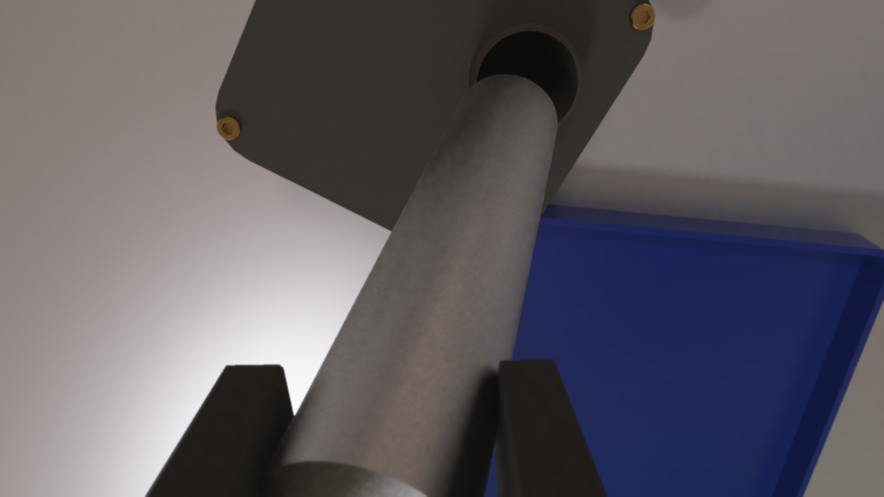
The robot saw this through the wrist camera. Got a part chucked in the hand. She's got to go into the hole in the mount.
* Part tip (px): (506, 123)
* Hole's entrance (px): (527, 84)
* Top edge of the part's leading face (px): (506, 74)
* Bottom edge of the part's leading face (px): (506, 168)
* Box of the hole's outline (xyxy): [477, 31, 577, 134]
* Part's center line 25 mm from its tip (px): (486, 179)
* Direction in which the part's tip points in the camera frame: [0.23, -0.57, 0.79]
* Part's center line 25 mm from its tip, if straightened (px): (520, 151)
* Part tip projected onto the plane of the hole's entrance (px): (504, 119)
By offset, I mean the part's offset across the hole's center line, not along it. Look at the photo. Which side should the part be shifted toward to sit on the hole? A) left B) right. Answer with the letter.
B
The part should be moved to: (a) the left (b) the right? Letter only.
b
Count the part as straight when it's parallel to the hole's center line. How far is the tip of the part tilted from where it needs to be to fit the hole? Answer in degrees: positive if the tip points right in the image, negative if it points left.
+14°
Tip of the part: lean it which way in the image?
Left
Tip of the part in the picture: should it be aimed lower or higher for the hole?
lower
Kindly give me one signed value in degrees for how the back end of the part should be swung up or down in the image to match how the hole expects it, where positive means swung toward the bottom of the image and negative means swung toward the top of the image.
-13°
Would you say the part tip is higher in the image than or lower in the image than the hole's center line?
Lower
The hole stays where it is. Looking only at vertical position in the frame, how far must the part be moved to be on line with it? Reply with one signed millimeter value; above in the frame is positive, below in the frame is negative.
+7.6 mm
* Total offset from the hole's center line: 9.0 mm
